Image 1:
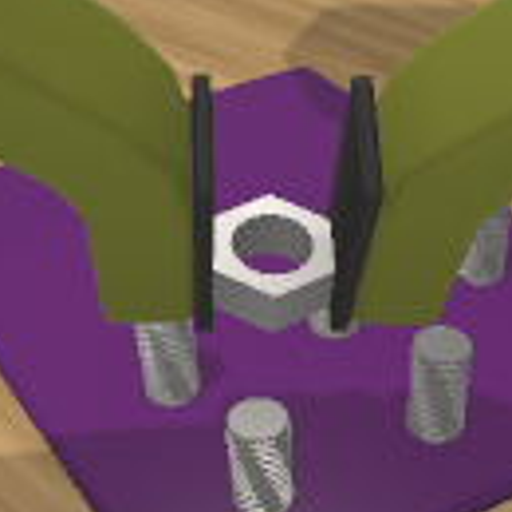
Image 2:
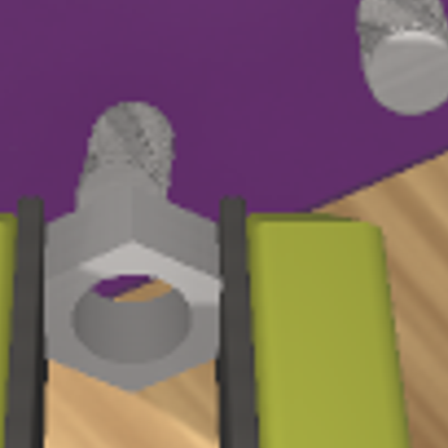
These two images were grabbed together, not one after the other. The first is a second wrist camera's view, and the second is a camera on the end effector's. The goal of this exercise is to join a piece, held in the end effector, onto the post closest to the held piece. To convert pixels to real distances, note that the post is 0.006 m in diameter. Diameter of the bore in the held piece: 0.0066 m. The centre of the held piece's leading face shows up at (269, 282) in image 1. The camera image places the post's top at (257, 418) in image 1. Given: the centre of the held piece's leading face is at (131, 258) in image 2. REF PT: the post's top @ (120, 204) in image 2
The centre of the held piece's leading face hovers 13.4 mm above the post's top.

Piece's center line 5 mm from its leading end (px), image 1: (272, 244)
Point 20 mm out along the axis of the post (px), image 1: (244, 239)
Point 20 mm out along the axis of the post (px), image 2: (89, 357)
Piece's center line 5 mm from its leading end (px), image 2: (132, 318)
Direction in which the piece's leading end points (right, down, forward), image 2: [-0.01, -0.56, 0.83]
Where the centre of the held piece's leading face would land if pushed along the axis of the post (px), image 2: (147, 166)
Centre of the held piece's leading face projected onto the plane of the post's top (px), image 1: (275, 397)

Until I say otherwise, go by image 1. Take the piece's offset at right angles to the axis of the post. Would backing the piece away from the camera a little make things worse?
Yes

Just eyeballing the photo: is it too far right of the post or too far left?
It's too far right.

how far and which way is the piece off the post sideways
2 mm right

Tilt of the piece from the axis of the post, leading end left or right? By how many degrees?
5° left

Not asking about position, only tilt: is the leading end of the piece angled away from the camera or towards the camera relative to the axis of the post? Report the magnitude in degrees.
14° away
